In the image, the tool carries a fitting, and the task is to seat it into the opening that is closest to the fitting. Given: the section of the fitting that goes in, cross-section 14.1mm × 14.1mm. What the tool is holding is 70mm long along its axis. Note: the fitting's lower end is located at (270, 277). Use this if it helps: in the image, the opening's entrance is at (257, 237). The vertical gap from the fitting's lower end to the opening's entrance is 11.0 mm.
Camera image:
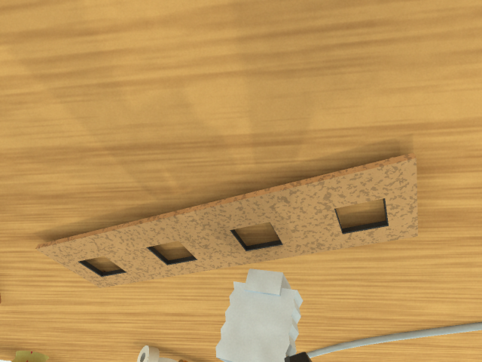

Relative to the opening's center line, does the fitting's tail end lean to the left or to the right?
Left

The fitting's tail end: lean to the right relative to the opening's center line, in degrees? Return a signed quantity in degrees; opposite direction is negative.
-12

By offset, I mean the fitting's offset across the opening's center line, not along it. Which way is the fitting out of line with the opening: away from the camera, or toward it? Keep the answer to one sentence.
It is out of line away from the camera.

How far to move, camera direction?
12 mm toward the camera.

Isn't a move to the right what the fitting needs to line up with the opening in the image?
No

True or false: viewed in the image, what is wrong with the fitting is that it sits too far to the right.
True

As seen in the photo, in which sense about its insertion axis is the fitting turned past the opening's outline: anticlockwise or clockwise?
clockwise

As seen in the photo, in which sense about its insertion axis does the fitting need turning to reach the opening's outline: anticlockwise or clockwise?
anticlockwise

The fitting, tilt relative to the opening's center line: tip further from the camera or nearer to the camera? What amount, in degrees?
7° nearer

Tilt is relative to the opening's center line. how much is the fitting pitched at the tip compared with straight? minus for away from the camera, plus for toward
+7°

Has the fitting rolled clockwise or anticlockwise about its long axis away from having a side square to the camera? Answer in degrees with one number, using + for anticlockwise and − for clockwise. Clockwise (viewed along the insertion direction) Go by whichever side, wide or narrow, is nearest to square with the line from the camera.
19
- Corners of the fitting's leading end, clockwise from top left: (250, 268), (282, 272), (290, 285), (259, 281)
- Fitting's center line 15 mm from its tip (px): (262, 315)
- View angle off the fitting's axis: 71°
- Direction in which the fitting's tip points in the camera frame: [0.25, -0.78, 0.57]
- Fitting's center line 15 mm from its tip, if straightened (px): (271, 315)
